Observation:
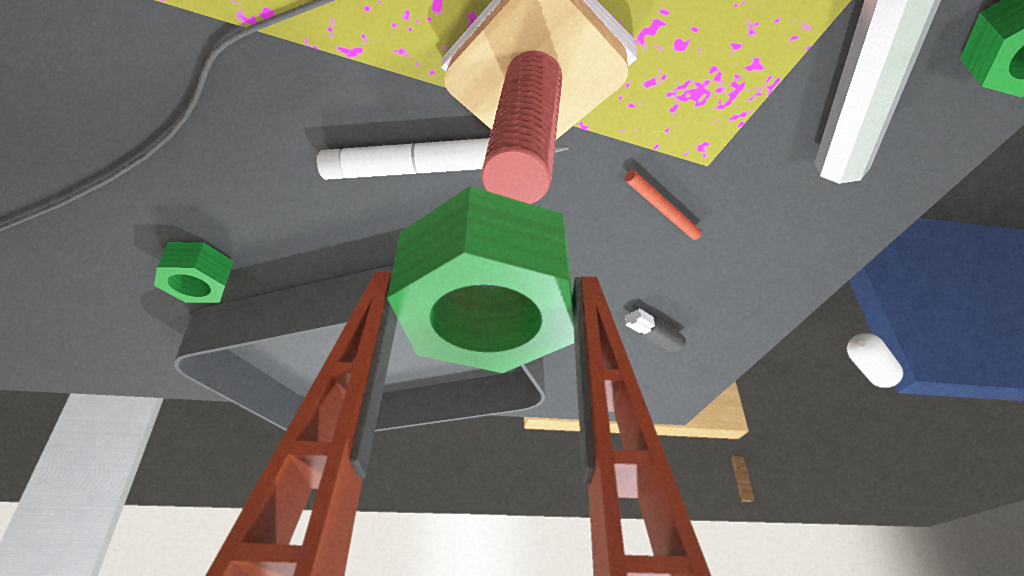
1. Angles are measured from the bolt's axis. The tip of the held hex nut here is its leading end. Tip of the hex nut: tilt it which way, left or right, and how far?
7° to the right
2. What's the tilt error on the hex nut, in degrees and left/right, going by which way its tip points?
7° left
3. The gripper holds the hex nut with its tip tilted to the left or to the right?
The tip is tilted to the left.
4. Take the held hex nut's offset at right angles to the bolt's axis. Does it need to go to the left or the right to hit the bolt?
right
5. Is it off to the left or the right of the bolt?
left
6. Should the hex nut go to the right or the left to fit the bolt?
It should go to the right.
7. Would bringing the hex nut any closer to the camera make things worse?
Yes
